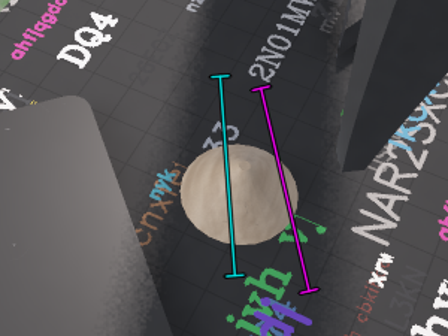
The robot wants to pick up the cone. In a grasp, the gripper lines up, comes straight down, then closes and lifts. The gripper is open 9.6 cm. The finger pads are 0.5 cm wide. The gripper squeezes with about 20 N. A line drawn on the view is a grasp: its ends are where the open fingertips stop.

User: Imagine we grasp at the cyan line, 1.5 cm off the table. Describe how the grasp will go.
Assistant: It slips out of the fingers as they lift.
